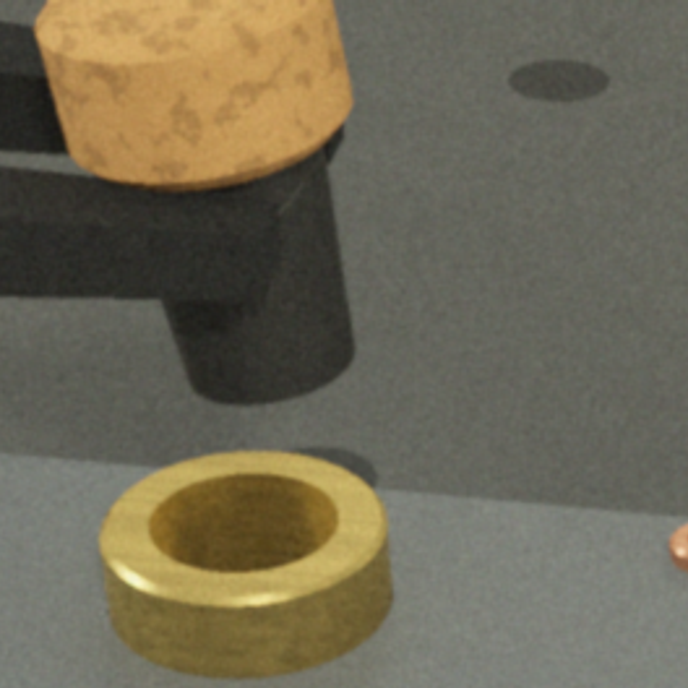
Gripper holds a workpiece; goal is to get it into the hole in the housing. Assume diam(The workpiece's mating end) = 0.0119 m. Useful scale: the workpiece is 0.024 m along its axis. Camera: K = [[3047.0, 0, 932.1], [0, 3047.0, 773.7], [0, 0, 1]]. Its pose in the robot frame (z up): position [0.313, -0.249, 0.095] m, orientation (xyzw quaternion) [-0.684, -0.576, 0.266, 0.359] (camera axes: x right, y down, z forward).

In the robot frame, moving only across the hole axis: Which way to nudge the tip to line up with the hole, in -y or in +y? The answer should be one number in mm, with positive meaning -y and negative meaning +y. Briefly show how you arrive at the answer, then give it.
Move right ≈ -2.7 mm, along [-0.03, 1.00, 0.00]
Move away from the camera ≈ 4.6 mm, along [-1.00, -0.03, 0.00]
y: -2.7 × 1.0 + 4.6 × -0.03 = -2.8 mm
So: 2.8
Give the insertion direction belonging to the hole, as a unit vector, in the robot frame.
[0.00, 0.00, -1.00]
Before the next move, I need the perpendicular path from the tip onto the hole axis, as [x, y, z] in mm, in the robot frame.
[-4.5, -2.8, 0.0]
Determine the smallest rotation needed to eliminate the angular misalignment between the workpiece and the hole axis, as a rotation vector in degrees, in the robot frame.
[-8, 2, 0]
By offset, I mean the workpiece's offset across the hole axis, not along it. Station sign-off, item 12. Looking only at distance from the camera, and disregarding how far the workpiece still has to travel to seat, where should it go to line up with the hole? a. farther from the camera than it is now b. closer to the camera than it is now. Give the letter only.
a
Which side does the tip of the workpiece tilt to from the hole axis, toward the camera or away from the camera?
toward
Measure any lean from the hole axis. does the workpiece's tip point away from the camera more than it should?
no
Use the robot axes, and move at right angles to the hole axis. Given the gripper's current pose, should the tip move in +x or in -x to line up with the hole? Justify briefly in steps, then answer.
Move right ≈ -2.7 mm, along [-0.03, 1.00, 0.00]
Move away from the camera ≈ 4.6 mm, along [-1.00, -0.03, 0.00]
x: -2.7 × -0.03 + 4.6 × -1.0 = -4.5 mm
So: -x
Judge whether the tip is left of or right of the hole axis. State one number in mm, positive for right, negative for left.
2.7
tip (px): x=272, y=363
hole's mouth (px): x=244, y=521
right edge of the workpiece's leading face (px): x=355, y=348
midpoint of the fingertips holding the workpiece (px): x=304, y=183
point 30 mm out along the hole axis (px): x=200, y=93
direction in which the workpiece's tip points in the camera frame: [0.09, 0.80, 0.60]
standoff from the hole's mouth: 14.1 mm
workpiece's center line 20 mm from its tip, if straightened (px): x=243, y=58
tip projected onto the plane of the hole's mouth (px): x=289, y=556
